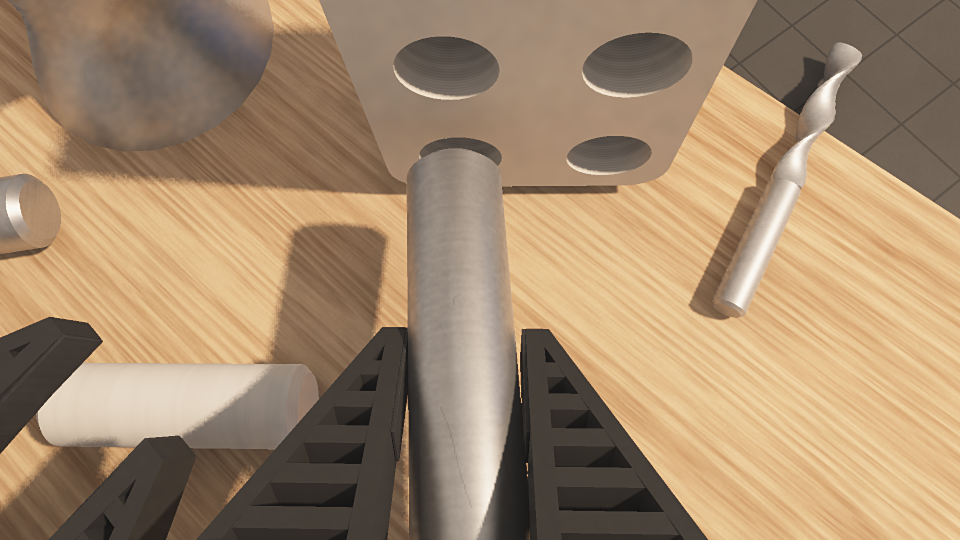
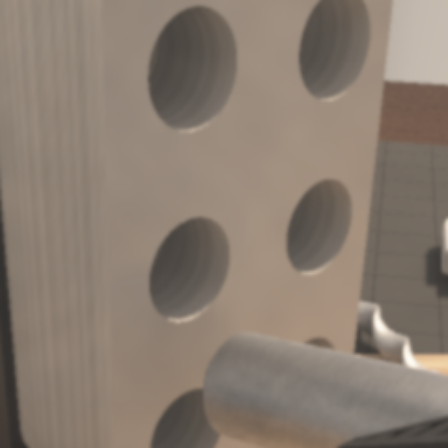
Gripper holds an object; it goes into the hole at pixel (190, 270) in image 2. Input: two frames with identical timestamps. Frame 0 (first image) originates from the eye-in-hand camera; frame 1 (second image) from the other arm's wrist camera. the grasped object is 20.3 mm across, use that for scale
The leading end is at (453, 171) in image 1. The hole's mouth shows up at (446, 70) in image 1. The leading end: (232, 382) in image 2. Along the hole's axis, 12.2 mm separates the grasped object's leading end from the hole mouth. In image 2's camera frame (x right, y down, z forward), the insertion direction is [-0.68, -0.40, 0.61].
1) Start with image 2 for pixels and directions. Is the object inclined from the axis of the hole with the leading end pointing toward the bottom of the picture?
Yes
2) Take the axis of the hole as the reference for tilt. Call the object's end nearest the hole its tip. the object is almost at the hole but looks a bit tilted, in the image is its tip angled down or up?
its tip is angled down.
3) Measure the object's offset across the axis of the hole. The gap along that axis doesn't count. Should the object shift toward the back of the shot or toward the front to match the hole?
Toward the front
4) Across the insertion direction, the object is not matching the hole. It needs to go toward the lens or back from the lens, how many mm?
Toward the lens, 11.0 mm.
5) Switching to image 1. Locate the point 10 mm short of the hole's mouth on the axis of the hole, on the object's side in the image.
(445, 116)
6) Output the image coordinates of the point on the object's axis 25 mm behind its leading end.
(458, 274)
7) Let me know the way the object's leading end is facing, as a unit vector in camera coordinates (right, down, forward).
[-0.06, -0.89, 0.46]
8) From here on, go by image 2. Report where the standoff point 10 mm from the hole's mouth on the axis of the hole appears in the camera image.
(227, 286)
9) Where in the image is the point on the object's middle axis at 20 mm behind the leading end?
(315, 404)
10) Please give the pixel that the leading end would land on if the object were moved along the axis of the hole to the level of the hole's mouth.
(189, 359)
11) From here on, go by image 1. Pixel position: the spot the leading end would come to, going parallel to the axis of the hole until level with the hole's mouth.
(454, 121)
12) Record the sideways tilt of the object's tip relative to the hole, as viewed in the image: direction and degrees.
Left, 4°
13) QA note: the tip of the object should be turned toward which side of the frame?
Right
